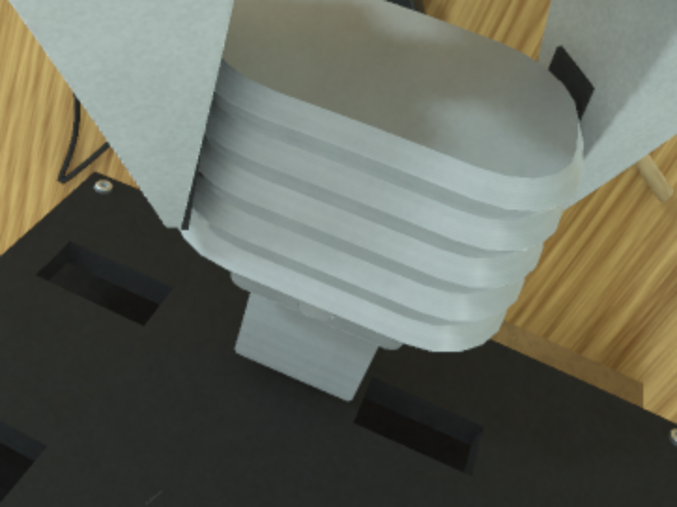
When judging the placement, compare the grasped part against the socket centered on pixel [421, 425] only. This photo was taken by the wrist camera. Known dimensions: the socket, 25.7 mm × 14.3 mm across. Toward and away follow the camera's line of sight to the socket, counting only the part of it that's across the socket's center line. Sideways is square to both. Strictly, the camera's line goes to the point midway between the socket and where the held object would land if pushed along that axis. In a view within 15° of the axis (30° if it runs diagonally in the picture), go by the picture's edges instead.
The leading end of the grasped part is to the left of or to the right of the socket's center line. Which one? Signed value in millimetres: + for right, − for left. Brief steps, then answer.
Tip at (302, 354), socket at (421, 425)
Gap along the axis ≈ 5.3 mm
Pushed straight in, it lands at (295, 372)
Its miss has a component of 136.3 px left
Scale that way ≈ 4.99 px/mm
Offset = 136.3 / 4.99 = 27.3 mm
So: -27.3
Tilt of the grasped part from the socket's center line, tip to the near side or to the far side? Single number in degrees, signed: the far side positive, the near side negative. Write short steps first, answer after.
If it were straight, the grasped part would be seen about 48° from end-on
It's seen about 39° from end-on
Its back end leans 48 - 39 = 9° to the near side, so its tip points to the far side
So: 9
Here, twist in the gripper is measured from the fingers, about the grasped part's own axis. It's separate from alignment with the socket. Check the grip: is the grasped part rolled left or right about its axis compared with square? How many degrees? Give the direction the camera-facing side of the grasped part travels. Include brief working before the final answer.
Across its tip, its midline runs from (248, 331) to (356, 377)
Square in the fingers, that would run from (245, 356) to (357, 352)
So it's rolled about 31° left
So: left, 31°
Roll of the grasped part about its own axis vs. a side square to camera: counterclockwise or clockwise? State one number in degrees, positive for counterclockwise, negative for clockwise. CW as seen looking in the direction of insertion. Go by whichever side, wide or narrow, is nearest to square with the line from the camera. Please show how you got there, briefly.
Across its tip, its midline runs from (248, 331) to (356, 377)
Square to the camera, that would run from (247, 333) to (357, 375)
So it's rolled about 3° clockwise
So: -3
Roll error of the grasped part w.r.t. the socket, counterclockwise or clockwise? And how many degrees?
counterclockwise, 1°
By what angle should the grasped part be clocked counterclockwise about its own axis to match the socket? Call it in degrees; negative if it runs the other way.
-1
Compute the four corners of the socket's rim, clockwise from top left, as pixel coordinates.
(372, 376), (483, 426), (471, 476), (353, 422)
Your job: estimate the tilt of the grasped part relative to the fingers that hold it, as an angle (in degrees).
0°
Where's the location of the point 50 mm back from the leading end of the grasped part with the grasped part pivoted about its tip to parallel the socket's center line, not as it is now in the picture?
(384, 130)
